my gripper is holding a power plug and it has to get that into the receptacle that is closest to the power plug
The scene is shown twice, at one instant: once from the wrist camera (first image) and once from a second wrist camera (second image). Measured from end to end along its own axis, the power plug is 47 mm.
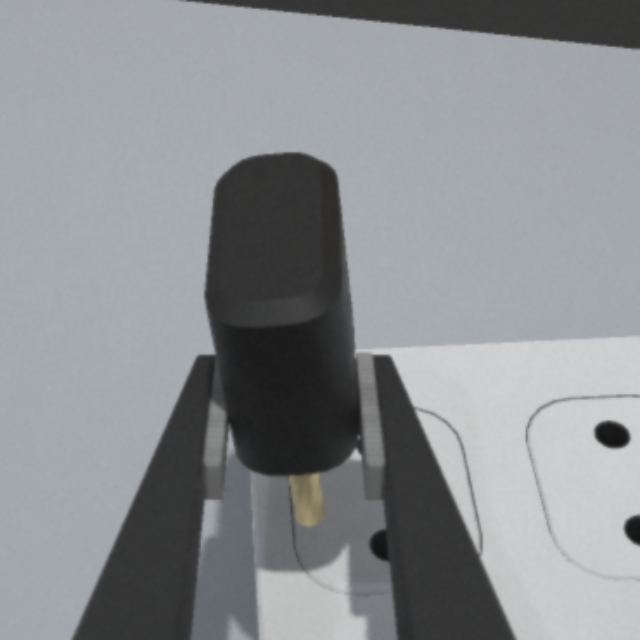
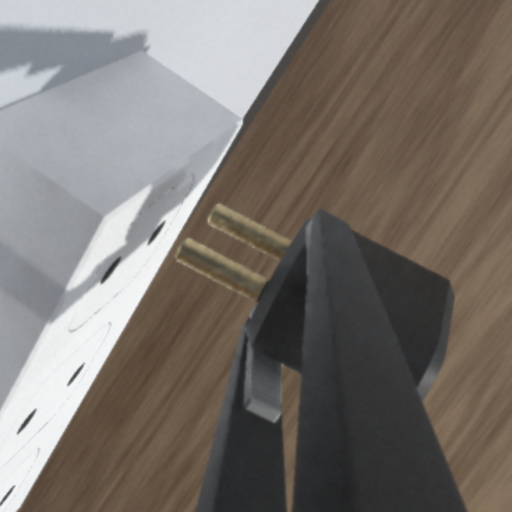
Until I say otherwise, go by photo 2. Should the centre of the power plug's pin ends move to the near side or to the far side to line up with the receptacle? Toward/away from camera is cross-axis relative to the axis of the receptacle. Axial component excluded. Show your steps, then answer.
Photo 2: tip at (196, 229), receptacle at (134, 250)
Photo 1: tip at (309, 467), receptacle at (381, 494)
Let g be the gap along the axis, d the offset away from photo 2's camera, and s the offset downward in photo 2
s ≈ -9.5 mm
In photo 2 it looks 6.7 mm out along the axis: 0.98 g + 0.17 d = 6.7
In photo 1 it looks 2.9 mm out along the axis: 0.61 g + 0.74 d - 0.29 s = 2.9
Solving: g = 7.9 mm, d = -6.3 mm
So: Far side

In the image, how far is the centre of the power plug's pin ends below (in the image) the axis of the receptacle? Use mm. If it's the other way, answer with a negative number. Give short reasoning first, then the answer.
Tip at (196, 229), receptacle at (134, 250)
Gap along the axis ≈ 8.0 mm
Pushed straight in, it lands at (160, 204)
Its miss has a component of 53.1 px toward the top of the picture
Scale that way ≈ 5.56 px/mm
Offset = 53.1 / 5.56 = 9.6 mm
So: -9.6

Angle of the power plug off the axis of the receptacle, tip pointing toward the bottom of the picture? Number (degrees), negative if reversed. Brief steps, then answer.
Tip at (196, 229)
30 mm back along its center line: (346, 307)
If it were straight, that would be at (335, 326)
The difference has a component of 22.1 px toward the top of the picture
At about 5.7 px/mm, that's 22.1 / 5.7 = 3.9 mm
Its rear end leans asin(3.9 / 30) = 7° that way, so its tip points toward the bottom of the picture
So: 7

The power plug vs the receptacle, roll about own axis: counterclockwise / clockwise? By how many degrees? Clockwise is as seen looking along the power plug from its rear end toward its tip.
4 degrees clockwise

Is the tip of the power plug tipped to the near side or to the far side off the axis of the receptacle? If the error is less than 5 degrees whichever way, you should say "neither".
neither

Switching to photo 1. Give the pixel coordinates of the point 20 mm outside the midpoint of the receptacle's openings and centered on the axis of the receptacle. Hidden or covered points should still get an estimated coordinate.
(387, 410)

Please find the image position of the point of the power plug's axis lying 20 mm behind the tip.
(295, 373)

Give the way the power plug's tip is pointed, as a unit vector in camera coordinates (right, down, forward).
[0.11, 0.79, 0.61]

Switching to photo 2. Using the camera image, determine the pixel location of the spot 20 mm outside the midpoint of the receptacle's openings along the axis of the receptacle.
(223, 313)

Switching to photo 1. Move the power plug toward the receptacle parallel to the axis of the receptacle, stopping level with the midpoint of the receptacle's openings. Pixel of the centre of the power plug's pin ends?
(309, 499)
